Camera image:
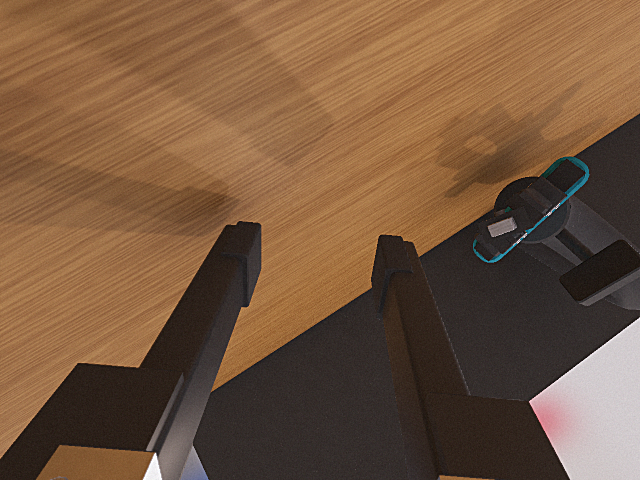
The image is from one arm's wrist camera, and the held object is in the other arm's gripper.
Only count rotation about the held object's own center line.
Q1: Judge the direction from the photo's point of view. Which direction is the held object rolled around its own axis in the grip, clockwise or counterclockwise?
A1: clockwise
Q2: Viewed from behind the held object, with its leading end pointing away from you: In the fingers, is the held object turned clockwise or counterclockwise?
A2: counterclockwise
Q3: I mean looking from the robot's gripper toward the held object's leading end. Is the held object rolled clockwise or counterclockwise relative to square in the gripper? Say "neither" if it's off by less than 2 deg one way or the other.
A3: counterclockwise
